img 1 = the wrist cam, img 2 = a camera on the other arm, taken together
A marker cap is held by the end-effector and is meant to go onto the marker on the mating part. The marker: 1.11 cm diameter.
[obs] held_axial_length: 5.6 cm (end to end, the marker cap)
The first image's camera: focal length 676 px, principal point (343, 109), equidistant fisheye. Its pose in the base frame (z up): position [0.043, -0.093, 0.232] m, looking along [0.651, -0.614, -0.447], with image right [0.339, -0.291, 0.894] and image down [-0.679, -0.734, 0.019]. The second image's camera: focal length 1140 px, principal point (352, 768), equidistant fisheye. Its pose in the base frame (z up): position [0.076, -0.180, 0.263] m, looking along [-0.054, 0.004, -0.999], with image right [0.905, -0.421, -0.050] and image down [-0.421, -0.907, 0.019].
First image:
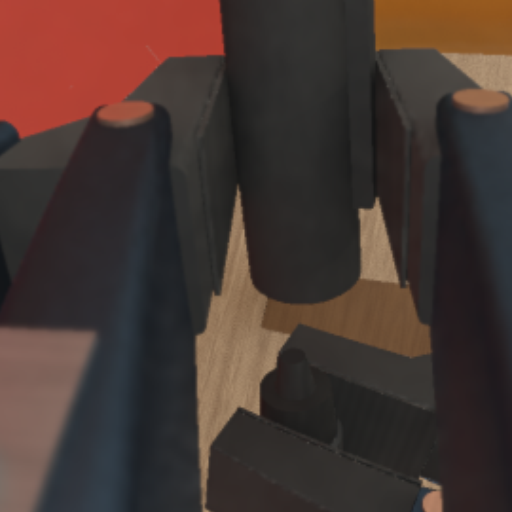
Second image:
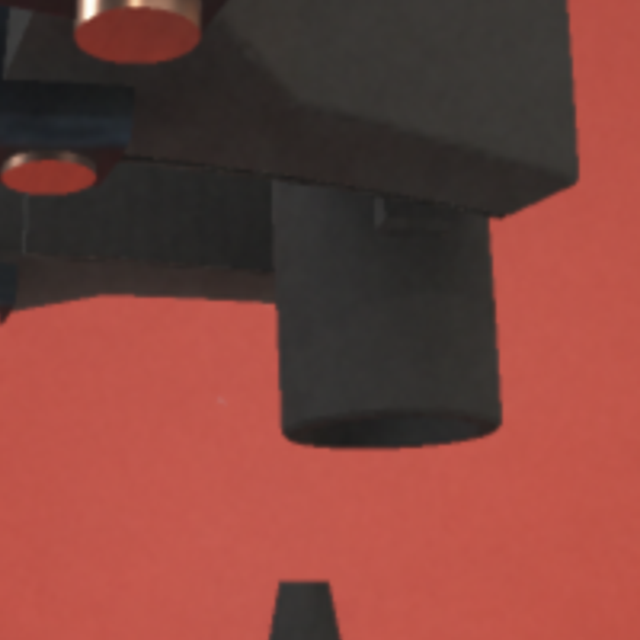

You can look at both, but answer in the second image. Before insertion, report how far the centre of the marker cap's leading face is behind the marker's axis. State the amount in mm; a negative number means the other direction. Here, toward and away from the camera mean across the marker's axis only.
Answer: 0.4
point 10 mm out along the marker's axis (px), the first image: (288, 296)
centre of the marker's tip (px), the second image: (304, 580)
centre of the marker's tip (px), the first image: (293, 355)
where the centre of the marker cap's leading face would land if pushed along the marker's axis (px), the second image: (393, 580)
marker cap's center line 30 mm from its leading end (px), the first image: (289, 53)

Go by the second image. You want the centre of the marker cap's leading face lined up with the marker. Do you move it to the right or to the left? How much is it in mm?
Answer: left, 5.9 mm
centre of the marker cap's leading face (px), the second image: (392, 433)
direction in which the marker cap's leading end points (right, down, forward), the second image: [0.05, 0.99, 0.12]
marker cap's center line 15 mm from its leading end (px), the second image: (381, 223)
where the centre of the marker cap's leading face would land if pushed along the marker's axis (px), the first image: (308, 330)
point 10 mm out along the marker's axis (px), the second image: (302, 431)
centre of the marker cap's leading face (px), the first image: (305, 272)

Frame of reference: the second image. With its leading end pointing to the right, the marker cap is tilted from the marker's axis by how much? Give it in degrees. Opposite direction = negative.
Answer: 2

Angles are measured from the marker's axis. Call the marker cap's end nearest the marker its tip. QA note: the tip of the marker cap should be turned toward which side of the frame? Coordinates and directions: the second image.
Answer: Left
